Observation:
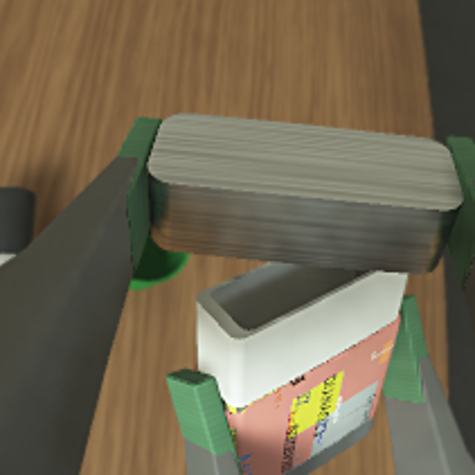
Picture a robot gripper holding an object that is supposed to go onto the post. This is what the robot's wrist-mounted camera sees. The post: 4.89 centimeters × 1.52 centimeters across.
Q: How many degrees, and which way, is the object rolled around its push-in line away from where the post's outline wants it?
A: 39° clockwise.

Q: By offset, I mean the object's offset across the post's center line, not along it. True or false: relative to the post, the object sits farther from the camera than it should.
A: False

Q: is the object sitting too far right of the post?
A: no

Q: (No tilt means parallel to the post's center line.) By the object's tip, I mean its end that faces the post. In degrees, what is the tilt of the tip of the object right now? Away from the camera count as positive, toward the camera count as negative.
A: +7°

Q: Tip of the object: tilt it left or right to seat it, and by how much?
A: Right by 3°
